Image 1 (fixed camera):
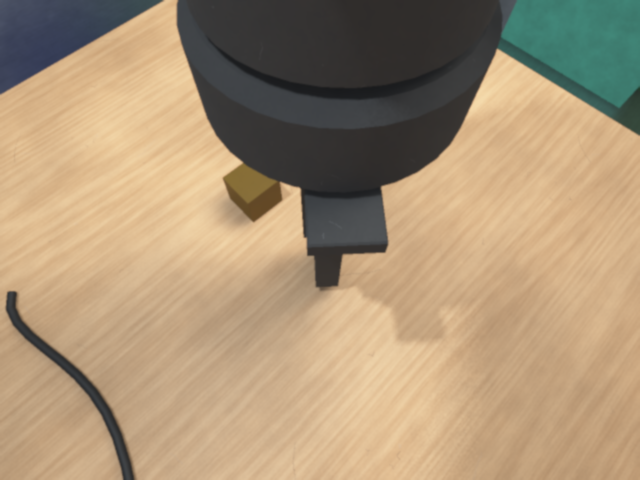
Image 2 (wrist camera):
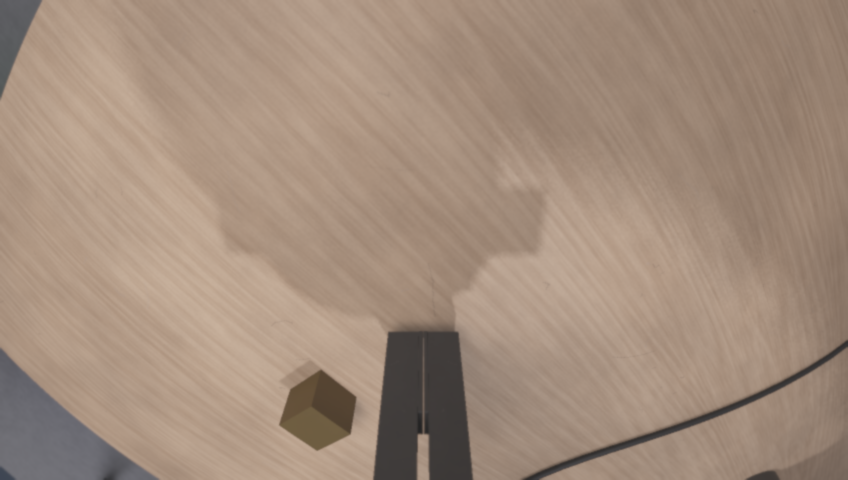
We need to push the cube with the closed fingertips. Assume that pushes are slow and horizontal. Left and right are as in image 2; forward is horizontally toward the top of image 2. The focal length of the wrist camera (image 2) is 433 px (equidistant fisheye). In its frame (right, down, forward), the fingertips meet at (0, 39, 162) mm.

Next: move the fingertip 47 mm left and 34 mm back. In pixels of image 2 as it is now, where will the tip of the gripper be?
(315, 398)

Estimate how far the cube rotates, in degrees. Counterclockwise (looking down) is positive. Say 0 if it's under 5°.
50
